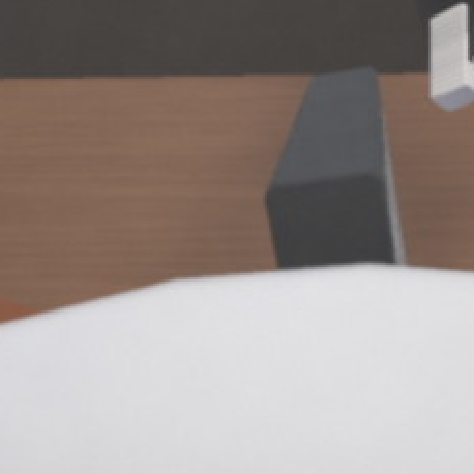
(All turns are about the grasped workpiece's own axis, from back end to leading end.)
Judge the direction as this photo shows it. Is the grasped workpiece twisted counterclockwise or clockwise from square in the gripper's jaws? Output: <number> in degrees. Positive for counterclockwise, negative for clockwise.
9

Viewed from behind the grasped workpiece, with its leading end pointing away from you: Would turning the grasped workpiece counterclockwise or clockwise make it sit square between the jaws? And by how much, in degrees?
clockwise, 9 deg

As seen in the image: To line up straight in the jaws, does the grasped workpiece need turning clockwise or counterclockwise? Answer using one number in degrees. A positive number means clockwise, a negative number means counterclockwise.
9
